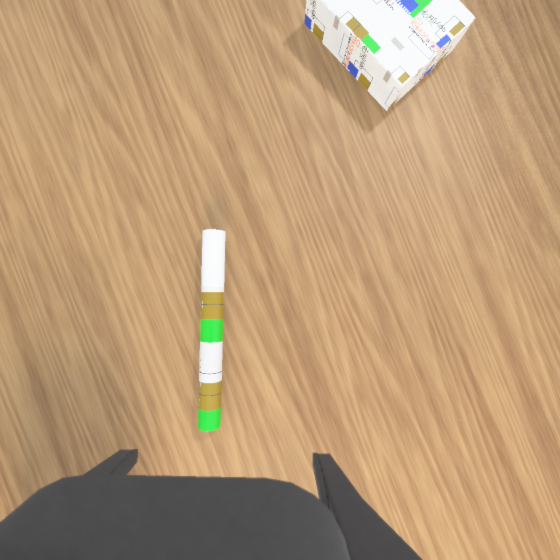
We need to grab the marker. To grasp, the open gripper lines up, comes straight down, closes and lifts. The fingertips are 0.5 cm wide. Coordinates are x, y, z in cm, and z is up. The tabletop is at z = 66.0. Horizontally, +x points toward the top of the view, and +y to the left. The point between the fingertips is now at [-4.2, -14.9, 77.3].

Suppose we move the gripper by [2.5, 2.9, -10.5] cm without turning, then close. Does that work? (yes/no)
yes

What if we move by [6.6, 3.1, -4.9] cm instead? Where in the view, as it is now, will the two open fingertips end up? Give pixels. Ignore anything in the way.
[121, 287] and [247, 289]

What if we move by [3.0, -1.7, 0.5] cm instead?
[177, 381] and [357, 385]

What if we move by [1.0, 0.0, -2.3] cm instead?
[159, 408] and [307, 411]

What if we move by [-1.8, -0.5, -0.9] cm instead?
[158, 488] and [321, 491]
